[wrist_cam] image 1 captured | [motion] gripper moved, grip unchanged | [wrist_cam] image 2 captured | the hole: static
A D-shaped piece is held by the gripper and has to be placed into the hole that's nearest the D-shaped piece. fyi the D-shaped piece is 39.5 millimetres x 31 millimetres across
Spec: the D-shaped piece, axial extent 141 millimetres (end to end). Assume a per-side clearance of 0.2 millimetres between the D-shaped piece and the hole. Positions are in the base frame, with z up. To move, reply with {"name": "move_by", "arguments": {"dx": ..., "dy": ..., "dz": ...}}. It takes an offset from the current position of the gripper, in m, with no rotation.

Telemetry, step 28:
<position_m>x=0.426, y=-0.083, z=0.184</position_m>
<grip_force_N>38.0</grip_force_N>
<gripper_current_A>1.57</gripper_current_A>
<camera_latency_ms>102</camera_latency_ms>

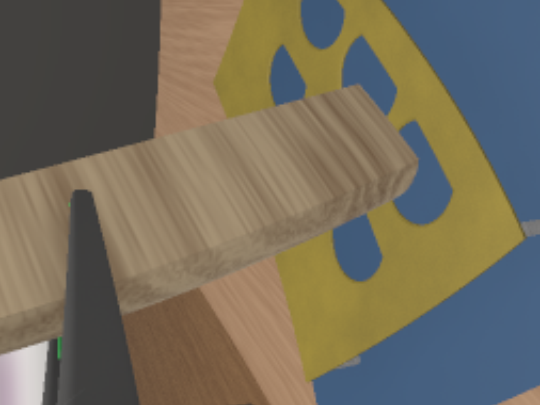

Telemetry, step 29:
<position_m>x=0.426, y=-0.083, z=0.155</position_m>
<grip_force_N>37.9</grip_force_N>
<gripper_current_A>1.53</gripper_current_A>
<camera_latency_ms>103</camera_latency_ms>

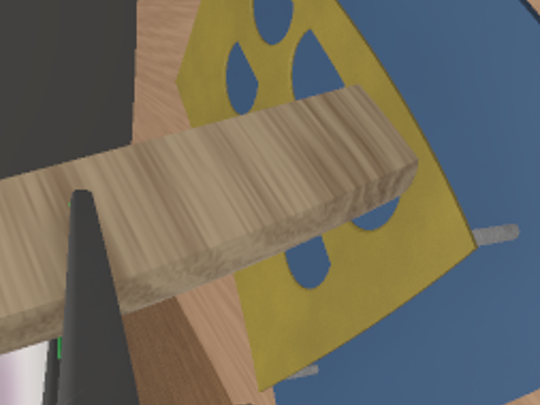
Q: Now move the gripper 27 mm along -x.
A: {"name": "move_by", "arguments": {"dx": -0.027, "dy": 0.000, "dz": 0.000}}

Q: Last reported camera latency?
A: 103 ms

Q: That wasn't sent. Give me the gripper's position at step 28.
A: x=0.426, y=-0.083, z=0.184
